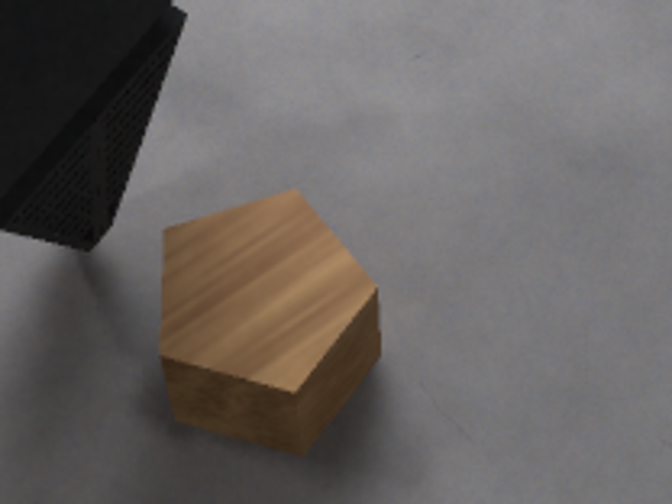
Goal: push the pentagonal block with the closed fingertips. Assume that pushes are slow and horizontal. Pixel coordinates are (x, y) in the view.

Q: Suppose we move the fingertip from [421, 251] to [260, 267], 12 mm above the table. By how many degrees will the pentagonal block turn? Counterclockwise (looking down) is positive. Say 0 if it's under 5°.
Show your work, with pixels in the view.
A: In the view, it goes mostly left.
The center of mass is at [263, 324]. Projected to the push's height, it's at [265, 338].
The push's line passes above the center of mass.
Pushing left, above the center of mass, turns it counterclockwise.
Answer: 24
